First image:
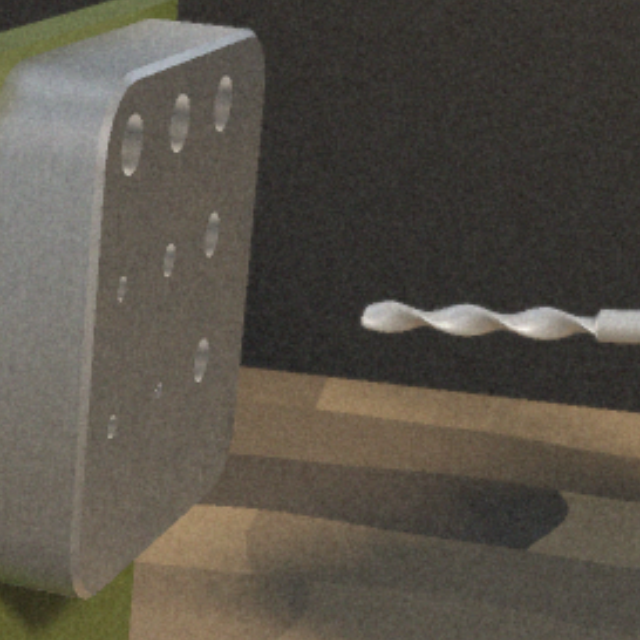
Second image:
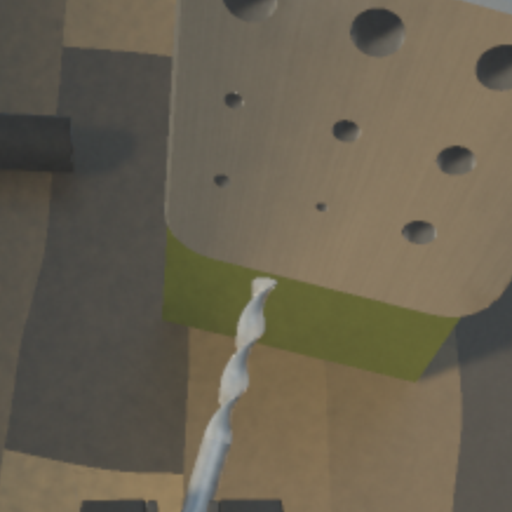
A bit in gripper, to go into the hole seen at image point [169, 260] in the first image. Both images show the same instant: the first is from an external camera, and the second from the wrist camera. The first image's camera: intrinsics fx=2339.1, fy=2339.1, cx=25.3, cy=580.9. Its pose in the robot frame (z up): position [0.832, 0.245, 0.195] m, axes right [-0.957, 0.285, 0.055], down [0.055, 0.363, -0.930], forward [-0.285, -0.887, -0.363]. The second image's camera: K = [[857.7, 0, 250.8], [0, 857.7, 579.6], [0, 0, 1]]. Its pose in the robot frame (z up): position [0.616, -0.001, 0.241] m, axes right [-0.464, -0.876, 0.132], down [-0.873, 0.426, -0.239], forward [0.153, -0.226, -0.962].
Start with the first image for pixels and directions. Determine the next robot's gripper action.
Swing the bit's tail end 6° toward the bottom of the picture and 5° further from the camera, pivoting on its leading end. Shift the bit 3.9 mm toward the top of the picture and 8.0 mm further from the camera. Then slide it straight in.
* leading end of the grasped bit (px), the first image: (366,315)
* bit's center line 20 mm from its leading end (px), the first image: (500,321)
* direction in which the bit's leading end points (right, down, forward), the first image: [-0.90, -0.09, 0.43]
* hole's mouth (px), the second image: (346,131)
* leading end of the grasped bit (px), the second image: (264,282)
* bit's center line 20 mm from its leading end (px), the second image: (237,373)
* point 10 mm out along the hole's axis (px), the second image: (337,176)
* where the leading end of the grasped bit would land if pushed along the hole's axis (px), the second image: (298,126)
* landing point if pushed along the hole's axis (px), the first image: (149,283)
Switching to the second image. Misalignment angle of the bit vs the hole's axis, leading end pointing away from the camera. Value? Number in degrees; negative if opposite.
+7
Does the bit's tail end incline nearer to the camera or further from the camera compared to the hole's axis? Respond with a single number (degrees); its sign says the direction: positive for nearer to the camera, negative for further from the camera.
+7
